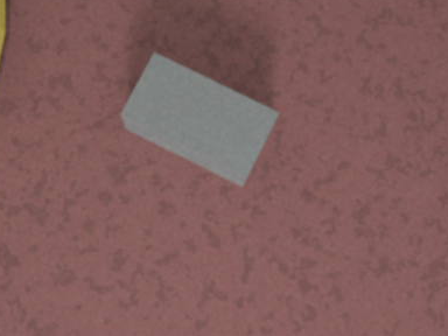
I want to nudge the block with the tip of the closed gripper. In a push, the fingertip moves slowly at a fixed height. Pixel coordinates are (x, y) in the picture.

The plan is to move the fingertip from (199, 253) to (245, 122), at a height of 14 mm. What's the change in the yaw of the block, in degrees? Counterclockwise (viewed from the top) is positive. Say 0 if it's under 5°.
44
